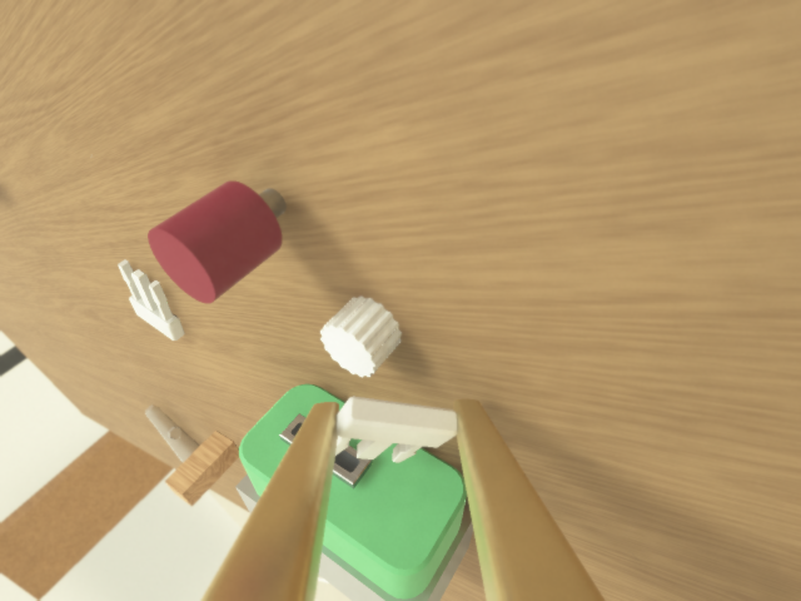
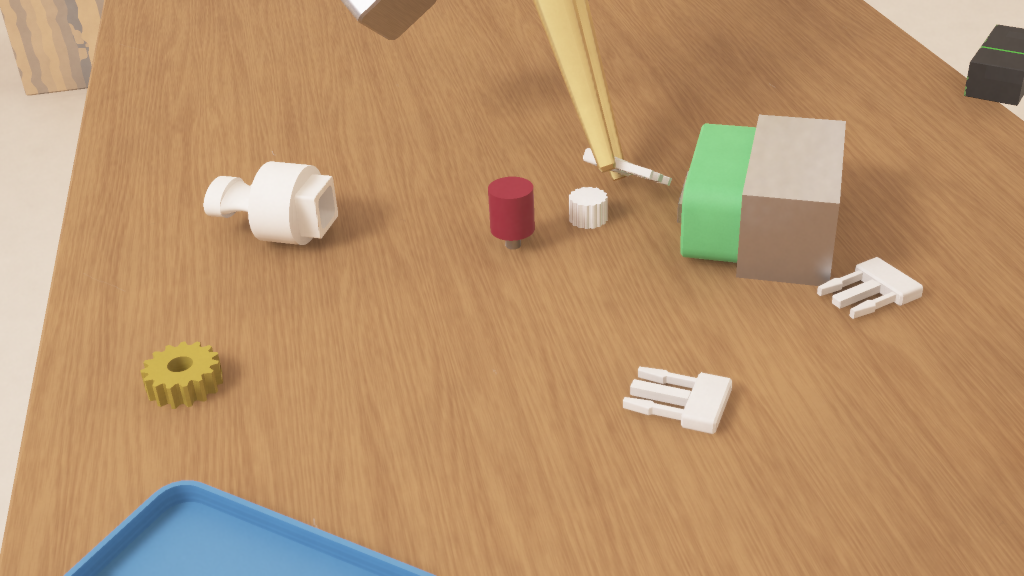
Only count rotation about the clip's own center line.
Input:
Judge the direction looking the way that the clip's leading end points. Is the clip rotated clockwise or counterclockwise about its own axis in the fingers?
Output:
Clockwise
